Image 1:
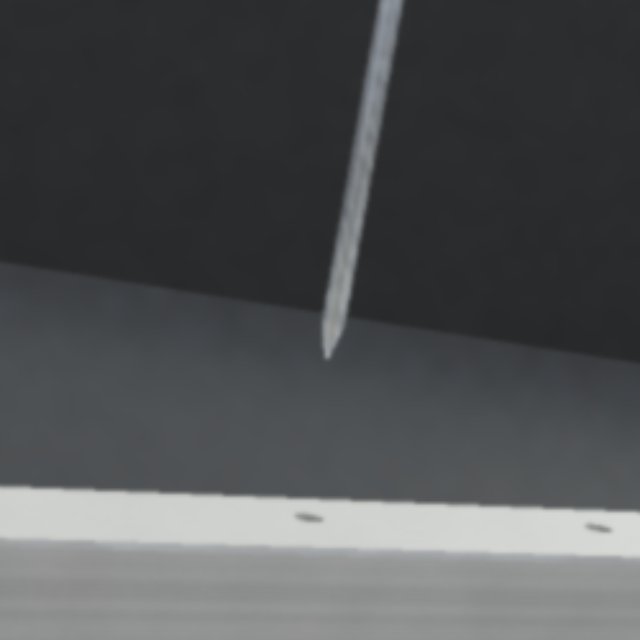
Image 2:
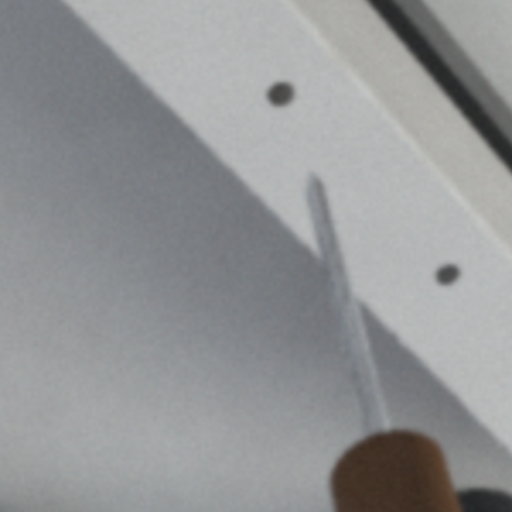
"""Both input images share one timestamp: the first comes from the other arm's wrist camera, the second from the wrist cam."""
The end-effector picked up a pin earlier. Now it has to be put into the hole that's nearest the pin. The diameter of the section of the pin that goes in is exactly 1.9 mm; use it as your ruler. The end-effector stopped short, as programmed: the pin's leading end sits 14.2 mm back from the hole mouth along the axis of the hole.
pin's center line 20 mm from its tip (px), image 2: (349, 323)
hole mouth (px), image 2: (281, 94)
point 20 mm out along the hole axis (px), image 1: (345, 292)
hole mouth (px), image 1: (308, 517)
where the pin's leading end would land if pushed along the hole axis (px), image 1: (302, 515)
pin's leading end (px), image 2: (311, 171)
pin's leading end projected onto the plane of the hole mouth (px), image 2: (285, 87)
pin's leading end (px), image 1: (327, 358)
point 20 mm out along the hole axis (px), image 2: (318, 218)
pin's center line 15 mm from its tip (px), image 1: (359, 179)
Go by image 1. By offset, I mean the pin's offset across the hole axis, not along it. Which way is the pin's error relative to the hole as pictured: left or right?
Left
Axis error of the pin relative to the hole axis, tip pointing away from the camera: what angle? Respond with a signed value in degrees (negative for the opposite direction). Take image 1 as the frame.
2
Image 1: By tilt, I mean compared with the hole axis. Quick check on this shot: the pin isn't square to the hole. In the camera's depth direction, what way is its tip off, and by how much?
Away from the camera, 2°
